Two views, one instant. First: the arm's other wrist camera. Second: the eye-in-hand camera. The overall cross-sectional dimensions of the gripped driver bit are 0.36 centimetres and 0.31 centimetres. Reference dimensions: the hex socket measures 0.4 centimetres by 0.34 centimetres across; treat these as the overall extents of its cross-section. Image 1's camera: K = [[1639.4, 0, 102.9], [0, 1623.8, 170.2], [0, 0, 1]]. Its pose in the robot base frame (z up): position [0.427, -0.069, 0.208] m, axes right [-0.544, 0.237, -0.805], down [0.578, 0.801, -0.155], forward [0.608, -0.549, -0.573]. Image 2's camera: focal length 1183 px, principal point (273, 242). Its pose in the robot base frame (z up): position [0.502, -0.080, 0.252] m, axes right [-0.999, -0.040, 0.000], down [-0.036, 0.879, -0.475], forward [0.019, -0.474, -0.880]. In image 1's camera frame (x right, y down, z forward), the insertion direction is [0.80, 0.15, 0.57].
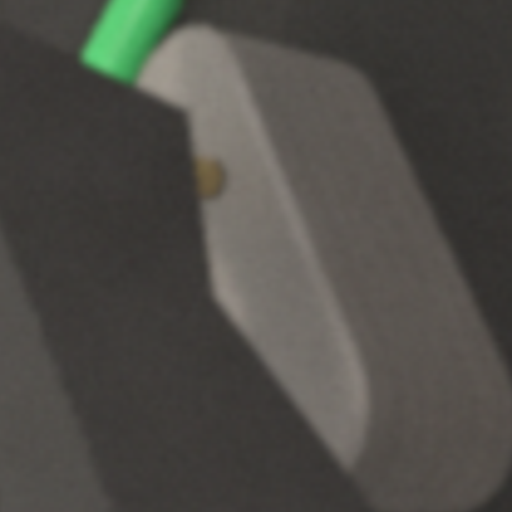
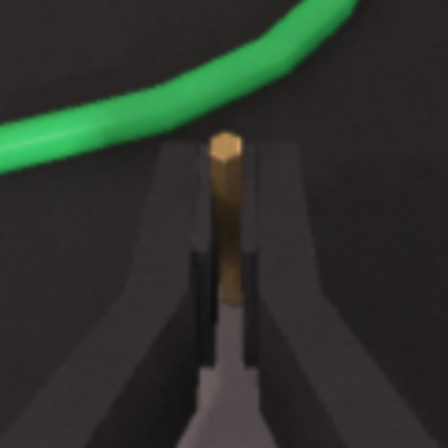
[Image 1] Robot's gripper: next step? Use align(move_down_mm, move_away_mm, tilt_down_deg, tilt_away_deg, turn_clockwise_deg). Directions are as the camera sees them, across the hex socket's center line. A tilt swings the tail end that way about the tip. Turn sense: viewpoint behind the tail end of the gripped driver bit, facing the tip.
align(0.0, 0.0, 0, 0, 0)
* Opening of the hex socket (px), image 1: (212, 180)
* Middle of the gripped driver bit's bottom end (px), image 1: (211, 179)
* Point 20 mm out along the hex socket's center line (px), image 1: (21, 142)
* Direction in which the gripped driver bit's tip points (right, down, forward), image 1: [0.80, 0.15, 0.57]
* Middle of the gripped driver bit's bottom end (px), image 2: (235, 293)
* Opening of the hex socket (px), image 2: (235, 294)
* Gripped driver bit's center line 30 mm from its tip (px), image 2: (226, 166)
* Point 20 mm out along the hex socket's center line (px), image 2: (229, 215)
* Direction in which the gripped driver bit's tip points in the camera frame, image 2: [0.00, 0.47, 0.88]
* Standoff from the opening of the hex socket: 0 mm
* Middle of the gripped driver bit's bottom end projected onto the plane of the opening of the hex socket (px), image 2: (235, 293)
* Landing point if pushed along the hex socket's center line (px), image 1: (212, 179)
